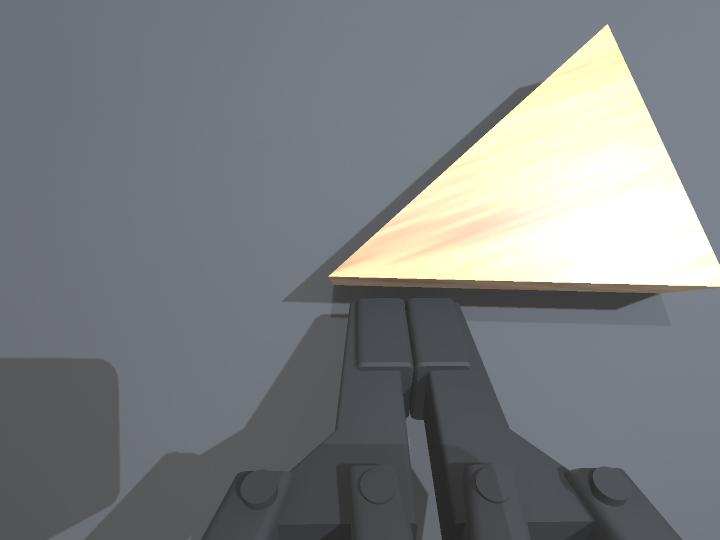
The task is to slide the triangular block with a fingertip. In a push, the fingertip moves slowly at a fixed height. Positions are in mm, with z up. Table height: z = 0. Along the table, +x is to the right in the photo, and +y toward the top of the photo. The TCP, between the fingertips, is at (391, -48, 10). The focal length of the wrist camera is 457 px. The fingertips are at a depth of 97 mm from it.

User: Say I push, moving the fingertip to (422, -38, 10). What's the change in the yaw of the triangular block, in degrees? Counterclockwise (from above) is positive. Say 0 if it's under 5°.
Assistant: 0
